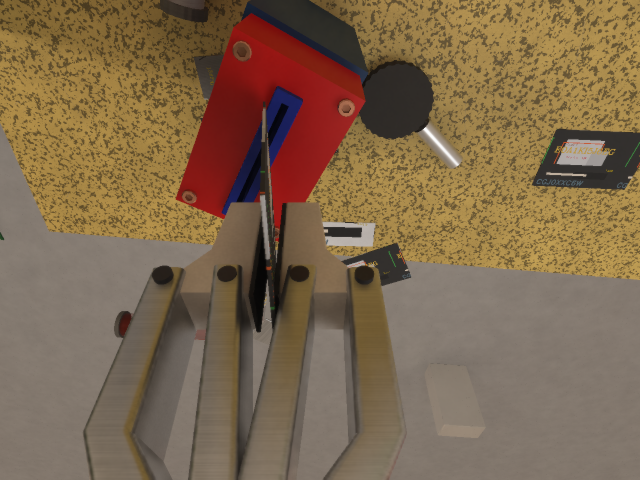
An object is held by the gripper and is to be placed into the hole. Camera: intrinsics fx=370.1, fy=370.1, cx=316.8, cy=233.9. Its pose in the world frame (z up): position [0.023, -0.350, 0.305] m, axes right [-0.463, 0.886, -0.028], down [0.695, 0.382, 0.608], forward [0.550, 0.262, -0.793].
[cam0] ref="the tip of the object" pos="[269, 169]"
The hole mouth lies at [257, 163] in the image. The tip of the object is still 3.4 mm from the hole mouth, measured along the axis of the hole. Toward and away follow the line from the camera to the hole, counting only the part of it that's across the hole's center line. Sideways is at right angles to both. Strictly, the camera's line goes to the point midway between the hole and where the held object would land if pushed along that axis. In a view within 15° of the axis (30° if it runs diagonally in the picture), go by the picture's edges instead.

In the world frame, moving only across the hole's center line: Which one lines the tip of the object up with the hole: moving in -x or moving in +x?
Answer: +x

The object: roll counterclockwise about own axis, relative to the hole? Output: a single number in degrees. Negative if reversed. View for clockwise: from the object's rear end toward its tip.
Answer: +28

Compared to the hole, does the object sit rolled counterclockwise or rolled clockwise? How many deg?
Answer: 28° counterclockwise

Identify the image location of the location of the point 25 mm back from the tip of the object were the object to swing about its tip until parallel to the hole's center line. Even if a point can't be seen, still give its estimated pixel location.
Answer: [260, 201]

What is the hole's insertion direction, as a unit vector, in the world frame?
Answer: [0.00, 0.00, -1.00]

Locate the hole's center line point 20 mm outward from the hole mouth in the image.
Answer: [249, 187]

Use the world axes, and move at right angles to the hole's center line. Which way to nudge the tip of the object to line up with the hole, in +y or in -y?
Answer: -y

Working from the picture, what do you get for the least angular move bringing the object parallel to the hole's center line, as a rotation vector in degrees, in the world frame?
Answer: [4, 10, 0]

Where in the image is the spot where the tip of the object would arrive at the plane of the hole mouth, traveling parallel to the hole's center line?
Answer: [270, 165]

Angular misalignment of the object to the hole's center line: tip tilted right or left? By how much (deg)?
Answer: 5° left

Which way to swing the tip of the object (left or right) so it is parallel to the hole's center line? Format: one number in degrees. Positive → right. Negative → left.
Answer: +5

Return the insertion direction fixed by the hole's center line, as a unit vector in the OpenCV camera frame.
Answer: [0.03, -0.61, 0.79]

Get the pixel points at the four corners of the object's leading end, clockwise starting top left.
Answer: [263, 105], [265, 105], [274, 222], [272, 223]

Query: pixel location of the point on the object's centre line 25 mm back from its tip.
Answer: [269, 193]

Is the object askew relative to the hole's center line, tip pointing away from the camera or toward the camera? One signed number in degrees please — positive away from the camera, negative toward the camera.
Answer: +9

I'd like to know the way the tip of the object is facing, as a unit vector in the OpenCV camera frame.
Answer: [-0.12, -0.51, 0.85]
